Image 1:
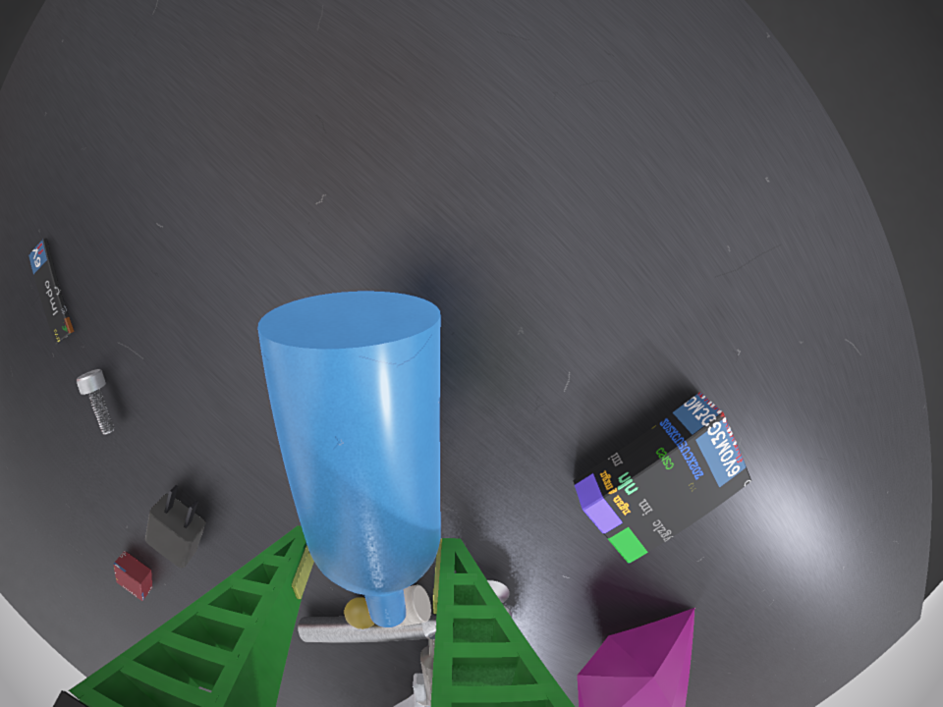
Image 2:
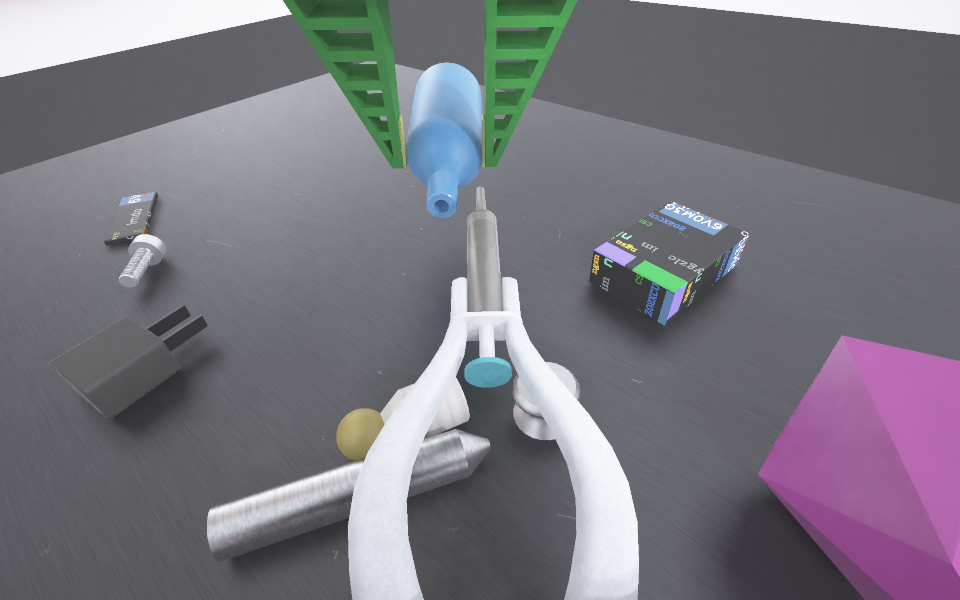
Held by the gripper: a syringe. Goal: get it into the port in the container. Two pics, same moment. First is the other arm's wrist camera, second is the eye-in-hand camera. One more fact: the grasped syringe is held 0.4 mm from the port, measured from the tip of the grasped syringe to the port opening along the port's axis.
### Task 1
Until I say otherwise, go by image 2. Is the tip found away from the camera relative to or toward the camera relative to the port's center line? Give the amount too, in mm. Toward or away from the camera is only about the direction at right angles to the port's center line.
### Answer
toward, 8 mm
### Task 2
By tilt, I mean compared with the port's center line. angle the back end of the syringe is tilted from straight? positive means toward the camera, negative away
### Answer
-2.3°
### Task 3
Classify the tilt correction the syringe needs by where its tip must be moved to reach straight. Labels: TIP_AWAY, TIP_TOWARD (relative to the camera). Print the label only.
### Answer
TIP_AWAY
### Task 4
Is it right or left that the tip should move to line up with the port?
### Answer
left
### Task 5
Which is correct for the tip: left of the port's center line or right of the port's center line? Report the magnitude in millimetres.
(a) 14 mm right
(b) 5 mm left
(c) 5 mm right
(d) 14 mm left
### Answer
a
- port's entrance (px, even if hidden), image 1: (388, 613)
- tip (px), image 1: (433, 635)
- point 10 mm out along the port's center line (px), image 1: (391, 627)
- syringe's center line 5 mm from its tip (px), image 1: (433, 642)
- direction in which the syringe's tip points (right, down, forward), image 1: [0.03, -0.91, -0.42]
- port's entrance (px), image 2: (441, 206)
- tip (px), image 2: (480, 190)
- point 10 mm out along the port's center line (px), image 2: (440, 222)
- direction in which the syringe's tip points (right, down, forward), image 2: [-0.03, -0.75, 0.66]
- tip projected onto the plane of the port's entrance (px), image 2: (480, 189)
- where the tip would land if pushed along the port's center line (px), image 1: (433, 635)
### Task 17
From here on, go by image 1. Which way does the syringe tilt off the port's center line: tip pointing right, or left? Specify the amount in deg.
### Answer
left, 0.7°
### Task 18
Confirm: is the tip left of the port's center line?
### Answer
no
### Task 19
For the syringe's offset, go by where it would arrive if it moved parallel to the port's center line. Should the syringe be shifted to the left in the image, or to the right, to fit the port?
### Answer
It should be shifted to the left.
